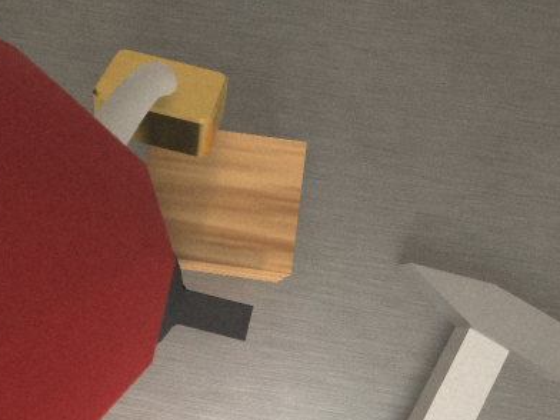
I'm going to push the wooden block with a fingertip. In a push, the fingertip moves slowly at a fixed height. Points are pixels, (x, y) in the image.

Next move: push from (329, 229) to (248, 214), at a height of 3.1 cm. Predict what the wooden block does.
It slides along with almost no turn.
